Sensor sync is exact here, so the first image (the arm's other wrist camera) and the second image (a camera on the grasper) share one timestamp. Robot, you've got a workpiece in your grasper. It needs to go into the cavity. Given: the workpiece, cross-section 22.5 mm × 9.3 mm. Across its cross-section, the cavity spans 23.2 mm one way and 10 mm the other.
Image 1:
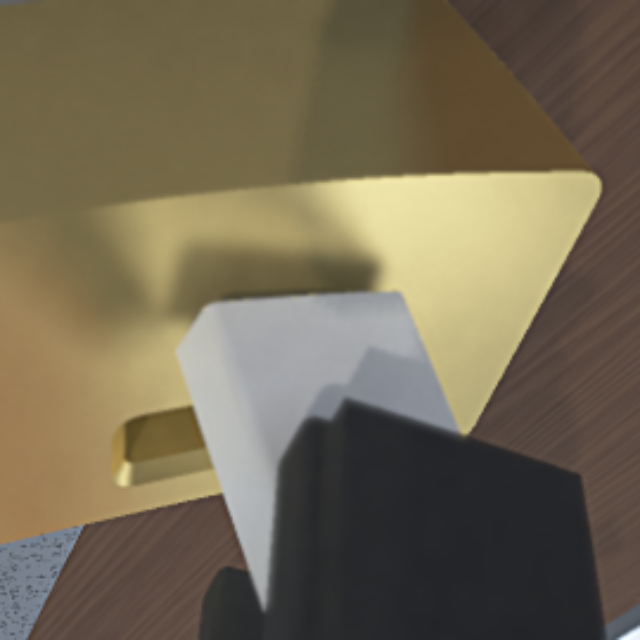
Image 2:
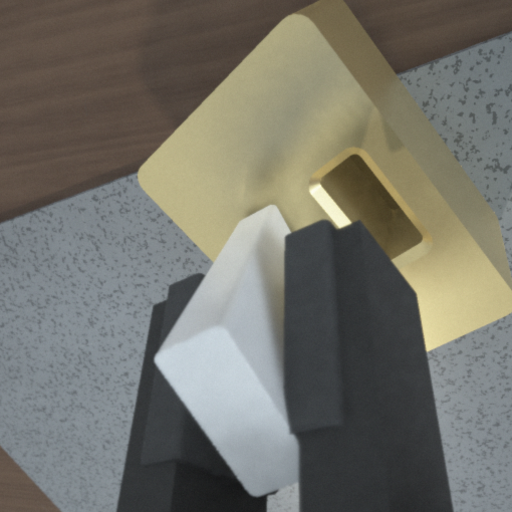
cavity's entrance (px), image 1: (225, 434)
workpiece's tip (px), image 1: (291, 319)
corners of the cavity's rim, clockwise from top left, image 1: (129, 428), (325, 390), (309, 440), (127, 479)
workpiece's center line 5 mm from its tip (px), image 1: (308, 363)
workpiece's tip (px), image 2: (281, 257)
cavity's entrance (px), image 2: (370, 214)
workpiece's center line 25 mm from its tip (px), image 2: (268, 305)
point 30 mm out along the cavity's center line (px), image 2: (351, 297)
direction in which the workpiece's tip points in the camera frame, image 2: [0.09, -0.40, 0.91]
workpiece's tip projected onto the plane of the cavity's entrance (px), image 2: (283, 253)
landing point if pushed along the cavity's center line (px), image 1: (284, 304)
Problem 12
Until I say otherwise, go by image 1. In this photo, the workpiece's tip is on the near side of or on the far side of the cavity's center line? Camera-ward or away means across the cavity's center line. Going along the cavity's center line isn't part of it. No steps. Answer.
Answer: near side
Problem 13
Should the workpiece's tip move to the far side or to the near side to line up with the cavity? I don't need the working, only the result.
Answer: far side
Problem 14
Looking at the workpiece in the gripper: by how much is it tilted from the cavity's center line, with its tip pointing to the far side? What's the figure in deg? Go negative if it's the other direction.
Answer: -14.0
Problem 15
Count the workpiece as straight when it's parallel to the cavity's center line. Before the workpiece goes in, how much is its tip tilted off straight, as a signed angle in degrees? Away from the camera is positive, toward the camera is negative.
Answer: -14.0°
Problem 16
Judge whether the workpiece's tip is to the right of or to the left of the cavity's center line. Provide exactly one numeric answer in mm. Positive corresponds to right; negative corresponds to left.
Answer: +11.2
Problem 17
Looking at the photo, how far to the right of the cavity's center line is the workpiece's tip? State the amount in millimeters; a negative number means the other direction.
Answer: +11.2
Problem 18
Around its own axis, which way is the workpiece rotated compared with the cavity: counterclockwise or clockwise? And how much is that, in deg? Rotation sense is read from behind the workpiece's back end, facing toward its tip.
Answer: clockwise, 11.5°
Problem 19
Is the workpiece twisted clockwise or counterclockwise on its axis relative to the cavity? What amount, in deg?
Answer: clockwise, 11.5°
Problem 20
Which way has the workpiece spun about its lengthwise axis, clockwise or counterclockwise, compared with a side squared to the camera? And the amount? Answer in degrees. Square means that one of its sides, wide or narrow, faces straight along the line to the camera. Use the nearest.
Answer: clockwise, 35.5°
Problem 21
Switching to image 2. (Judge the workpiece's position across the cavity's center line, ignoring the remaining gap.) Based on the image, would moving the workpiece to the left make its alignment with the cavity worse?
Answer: Yes
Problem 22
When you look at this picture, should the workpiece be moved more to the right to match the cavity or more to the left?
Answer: right
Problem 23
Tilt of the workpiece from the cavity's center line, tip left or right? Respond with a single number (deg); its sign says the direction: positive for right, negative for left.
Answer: -5.3
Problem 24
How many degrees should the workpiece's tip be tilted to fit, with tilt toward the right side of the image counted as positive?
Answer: 5.3°
